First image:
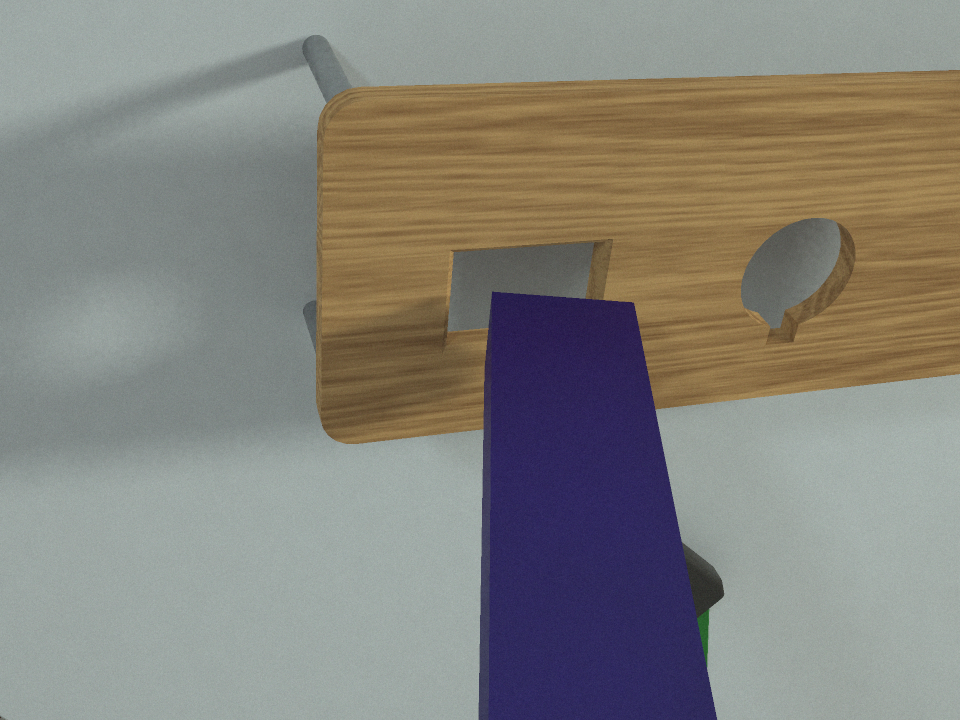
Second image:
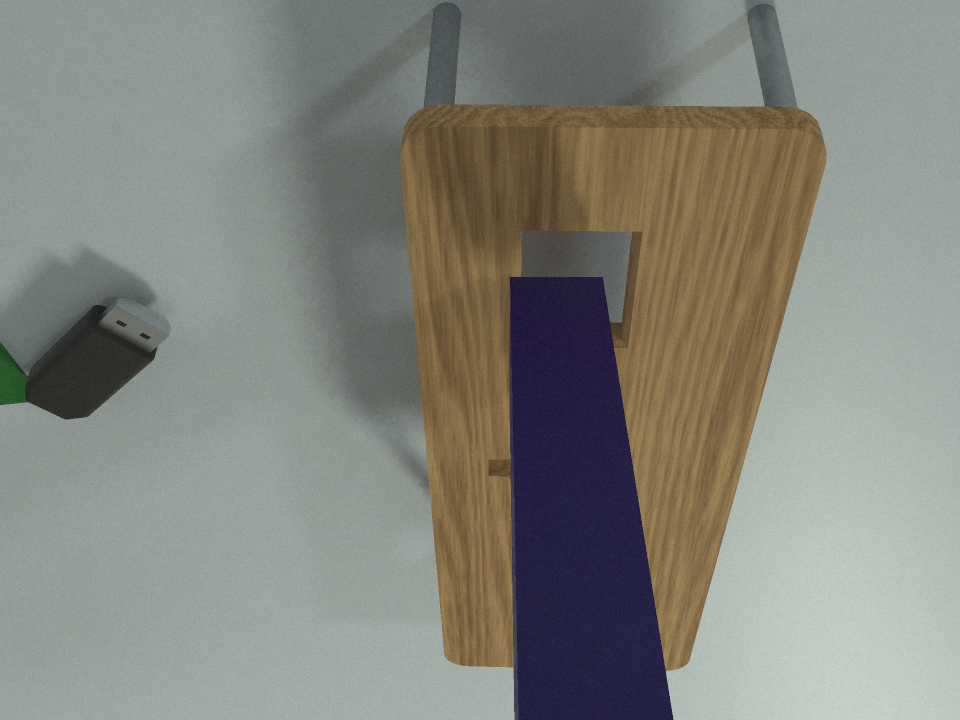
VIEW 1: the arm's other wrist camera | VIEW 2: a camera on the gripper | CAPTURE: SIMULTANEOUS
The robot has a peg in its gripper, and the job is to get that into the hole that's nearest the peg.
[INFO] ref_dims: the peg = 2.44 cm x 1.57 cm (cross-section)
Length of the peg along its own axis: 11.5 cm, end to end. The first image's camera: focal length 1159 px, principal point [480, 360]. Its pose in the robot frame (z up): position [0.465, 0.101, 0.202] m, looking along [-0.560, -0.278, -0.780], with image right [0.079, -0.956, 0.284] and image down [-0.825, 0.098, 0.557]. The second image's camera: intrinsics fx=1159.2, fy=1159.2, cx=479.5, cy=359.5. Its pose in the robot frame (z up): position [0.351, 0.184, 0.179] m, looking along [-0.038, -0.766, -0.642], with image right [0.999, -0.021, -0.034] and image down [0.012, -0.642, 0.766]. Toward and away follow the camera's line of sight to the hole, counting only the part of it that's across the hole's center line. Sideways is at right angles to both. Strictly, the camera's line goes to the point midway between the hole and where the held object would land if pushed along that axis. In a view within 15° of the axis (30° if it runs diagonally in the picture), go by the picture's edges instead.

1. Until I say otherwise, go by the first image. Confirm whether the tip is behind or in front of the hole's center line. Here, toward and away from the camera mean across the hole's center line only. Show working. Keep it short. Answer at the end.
The first image: tip at [557, 335], hole at [526, 296]
The second image: tip at [554, 338], hole at [574, 292]
Let g be the gap along the axis, d the offset away from the first image's camera, and s the offset to the right in the first image
s ≈ 1.0 mm
In the first image it looks 8.6 mm out along the axis: 0.6 g + 0.8 d = 8.6
In the second image it looks -3.8 mm across the axis (right is positive): -0.87 d + 0.48 s = -3.8
Solving: g = 7.8 mm, d = 4.9 mm
So: Behind
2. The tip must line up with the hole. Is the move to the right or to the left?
Left
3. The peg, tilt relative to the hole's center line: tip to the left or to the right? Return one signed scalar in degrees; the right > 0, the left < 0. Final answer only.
14
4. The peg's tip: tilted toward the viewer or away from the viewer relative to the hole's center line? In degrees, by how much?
Away, 11°
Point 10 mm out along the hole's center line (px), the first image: [545, 327]
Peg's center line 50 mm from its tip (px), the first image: [573, 524]
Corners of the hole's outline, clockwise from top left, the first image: [455, 255], [607, 244], [592, 335], [447, 348]
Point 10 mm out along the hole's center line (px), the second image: [576, 334]
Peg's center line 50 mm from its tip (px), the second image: [569, 527]
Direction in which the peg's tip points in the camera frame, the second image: [0.01, -0.54, 0.84]
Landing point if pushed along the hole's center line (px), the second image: [554, 305]
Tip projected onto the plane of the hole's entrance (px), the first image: [543, 312]
